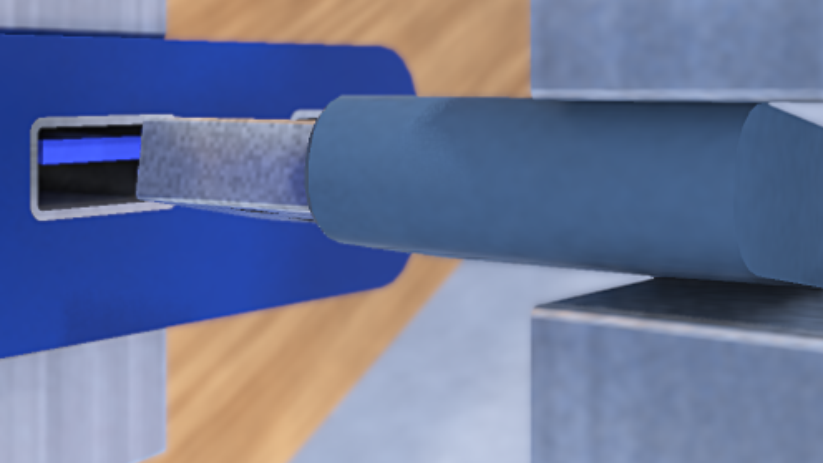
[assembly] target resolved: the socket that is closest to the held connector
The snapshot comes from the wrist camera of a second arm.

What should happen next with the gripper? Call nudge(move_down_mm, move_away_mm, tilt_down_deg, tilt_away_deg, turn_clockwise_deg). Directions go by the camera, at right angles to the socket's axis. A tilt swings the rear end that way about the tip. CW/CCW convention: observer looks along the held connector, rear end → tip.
nudge(0.0, 0.0, 0, 0, -9)
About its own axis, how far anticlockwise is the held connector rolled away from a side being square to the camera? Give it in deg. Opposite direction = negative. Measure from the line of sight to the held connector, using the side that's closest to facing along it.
-5
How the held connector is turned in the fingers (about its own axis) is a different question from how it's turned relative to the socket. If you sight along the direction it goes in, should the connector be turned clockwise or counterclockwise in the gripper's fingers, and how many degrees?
Counterclockwise, 9 degrees
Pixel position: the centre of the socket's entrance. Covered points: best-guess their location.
(108, 165)
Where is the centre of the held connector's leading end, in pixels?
(204, 169)
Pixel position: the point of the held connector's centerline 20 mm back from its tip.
(538, 187)
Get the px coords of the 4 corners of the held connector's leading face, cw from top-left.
(140, 115), (269, 143), (262, 219), (132, 198)
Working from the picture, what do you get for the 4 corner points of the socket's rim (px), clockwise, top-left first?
(36, 127), (173, 122), (173, 199), (36, 211)
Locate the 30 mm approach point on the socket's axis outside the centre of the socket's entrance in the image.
(594, 190)
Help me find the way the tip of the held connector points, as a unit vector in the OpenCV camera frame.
[-0.72, 0.00, 0.69]
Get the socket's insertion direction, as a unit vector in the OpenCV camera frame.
[-0.72, 0.00, 0.69]
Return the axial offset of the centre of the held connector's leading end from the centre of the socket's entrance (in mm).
7.3
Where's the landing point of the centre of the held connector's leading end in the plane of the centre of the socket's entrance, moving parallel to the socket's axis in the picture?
(108, 164)
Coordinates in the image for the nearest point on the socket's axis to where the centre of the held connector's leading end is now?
(204, 170)
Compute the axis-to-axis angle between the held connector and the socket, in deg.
0
